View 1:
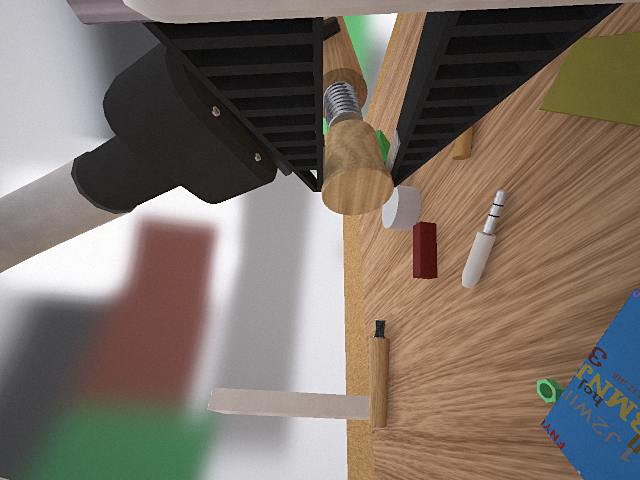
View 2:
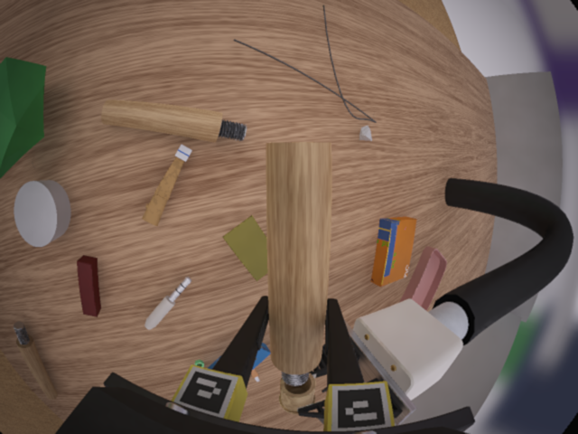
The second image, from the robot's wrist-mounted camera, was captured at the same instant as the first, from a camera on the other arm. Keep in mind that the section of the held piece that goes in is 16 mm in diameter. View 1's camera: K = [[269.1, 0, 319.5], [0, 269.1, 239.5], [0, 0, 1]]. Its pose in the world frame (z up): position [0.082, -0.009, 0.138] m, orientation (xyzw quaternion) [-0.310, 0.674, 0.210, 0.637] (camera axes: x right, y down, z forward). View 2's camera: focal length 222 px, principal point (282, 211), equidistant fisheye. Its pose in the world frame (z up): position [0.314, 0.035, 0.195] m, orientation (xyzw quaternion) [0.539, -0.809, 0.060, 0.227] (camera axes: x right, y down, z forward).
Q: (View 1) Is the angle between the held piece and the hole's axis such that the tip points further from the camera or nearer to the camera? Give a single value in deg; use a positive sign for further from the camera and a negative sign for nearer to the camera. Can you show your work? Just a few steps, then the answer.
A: Tip at (346, 128)
50 mm back along its center line: (333, 65)
If it were straight, that would be at (335, 65)
The difference has a component of 1.0 px nearer to the camera
At about 2.03 px/mm, that's 1.0 / 2.03 = 0.5 mm
Its tail end leans asin(0.5 / 50) = 1° that way, so its tip points further from the camera
So: 1
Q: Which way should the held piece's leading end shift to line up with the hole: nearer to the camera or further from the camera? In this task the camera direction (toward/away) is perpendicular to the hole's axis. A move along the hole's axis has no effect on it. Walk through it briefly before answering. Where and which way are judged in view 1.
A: View 1: tip at (346, 128), hole at (349, 143)
View 2: tip at (295, 375), hole at (297, 383)
Let g be the gap along the axis, d the offset away from view 1's camera, and s the offset to the right in view 1
s ≈ -0.2 mm
In view 1 it looks 5.9 mm out along the axis: 0.65 g - 0.76 d = 5.9
In view 2 it looks -1.6 mm across the axis (right is positive): -0.99 d - 0.16 s = -1.6
Solving: g = 11.0 mm, d = 1.6 mm
So: Nearer
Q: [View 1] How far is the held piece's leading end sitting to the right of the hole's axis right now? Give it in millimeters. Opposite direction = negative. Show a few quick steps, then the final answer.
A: Tip at (346, 128), hole at (349, 143)
Gap along the axis ≈ 11.1 mm
Pushed straight in, it lands at (349, 146)
Its miss has a component of 0.6 px to the left
Scale that way ≈ 2.55 px/mm
Offset = 0.6 / 2.55 = 0.2 mm
So: -0.2
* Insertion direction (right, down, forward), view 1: [0.06, 0.86, -0.50]
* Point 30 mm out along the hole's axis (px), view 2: (298, 356)
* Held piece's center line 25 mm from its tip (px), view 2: (296, 351)
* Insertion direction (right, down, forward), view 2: [0.03, 0.96, 0.29]
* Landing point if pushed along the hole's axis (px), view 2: (295, 383)
